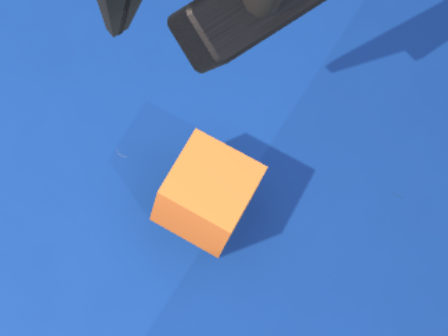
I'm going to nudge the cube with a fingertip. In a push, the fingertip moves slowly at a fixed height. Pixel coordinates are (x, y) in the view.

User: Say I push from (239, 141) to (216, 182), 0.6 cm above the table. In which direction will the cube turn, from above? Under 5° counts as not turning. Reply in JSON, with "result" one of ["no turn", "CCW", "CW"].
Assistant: {"result": "no turn"}
